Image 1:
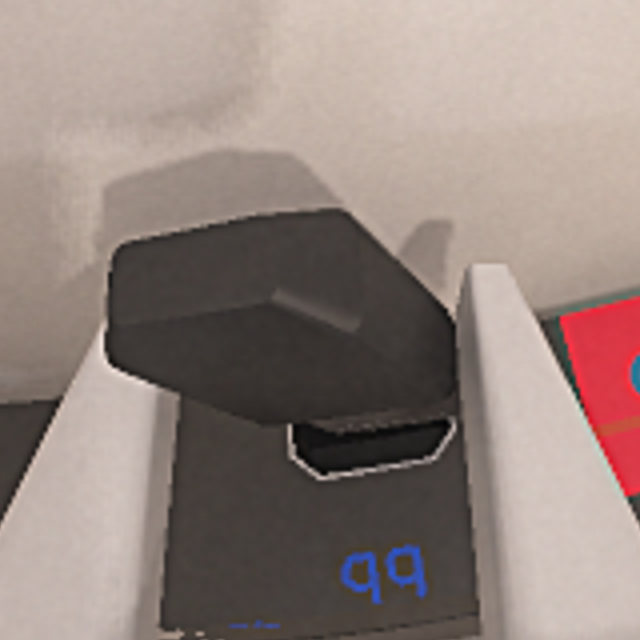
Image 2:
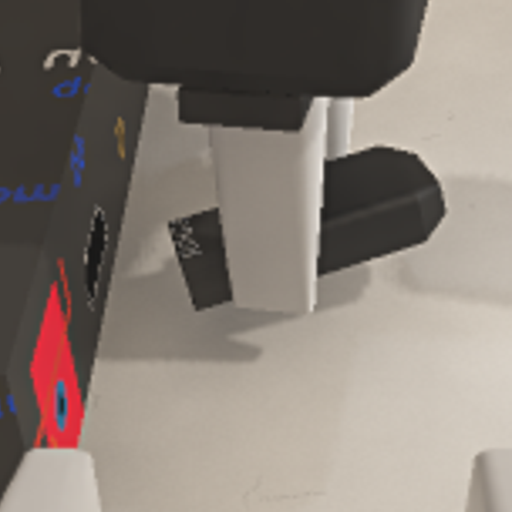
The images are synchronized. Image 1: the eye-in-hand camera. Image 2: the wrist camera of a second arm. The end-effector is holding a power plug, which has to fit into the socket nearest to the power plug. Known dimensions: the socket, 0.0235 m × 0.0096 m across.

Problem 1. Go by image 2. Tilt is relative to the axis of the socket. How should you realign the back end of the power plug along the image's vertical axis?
Tilt it down
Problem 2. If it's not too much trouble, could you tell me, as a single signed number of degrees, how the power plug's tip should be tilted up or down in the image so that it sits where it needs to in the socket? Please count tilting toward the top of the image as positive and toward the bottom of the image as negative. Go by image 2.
+13.6°
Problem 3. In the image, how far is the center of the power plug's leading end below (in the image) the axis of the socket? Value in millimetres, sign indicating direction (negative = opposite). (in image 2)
+3
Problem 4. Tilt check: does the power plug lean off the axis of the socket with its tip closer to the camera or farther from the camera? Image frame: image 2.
closer
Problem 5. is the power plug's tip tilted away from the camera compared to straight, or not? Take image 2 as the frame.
no
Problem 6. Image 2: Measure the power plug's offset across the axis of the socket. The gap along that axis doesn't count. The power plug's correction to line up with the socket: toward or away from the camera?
Away
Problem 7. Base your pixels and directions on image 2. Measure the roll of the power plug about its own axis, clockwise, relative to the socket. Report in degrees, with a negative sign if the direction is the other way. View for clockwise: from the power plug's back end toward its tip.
+6.0
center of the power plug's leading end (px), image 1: (394, 391)
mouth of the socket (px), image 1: (372, 437)
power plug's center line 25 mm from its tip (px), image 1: (317, 348)
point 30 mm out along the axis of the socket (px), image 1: (342, 363)
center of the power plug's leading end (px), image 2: (179, 261)
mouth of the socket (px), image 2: (95, 251)
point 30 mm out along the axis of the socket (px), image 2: (248, 241)
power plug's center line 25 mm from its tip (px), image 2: (303, 223)
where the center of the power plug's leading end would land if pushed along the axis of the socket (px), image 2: (92, 267)
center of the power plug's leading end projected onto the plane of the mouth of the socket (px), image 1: (405, 430)
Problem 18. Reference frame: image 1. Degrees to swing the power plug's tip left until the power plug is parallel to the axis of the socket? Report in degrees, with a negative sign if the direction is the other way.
+15.5
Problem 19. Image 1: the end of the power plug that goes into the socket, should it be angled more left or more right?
left
